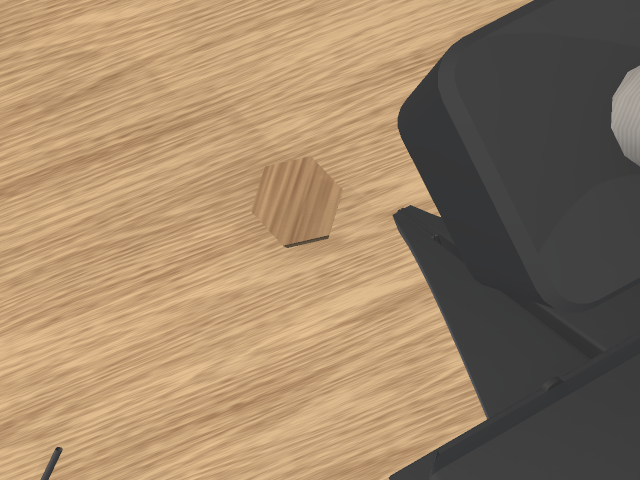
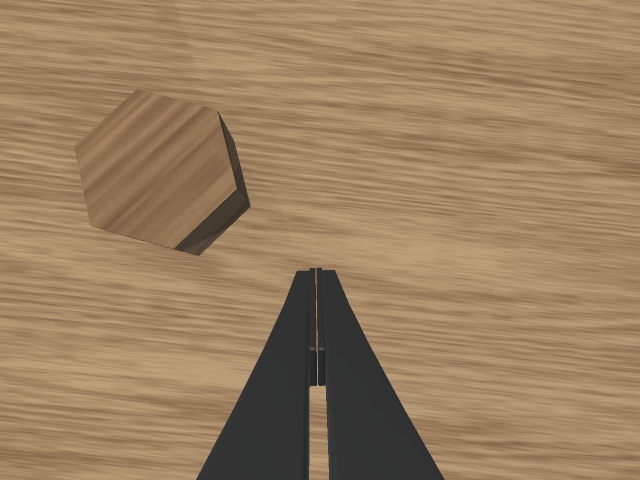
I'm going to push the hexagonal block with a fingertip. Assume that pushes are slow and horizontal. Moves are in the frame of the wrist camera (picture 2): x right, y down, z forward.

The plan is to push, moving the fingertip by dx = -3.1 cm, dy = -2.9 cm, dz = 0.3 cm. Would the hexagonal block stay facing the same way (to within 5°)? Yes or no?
No

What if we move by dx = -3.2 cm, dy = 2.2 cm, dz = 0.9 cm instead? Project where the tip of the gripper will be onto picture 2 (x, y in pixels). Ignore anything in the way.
[208, 353]

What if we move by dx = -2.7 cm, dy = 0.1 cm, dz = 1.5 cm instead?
[227, 282]
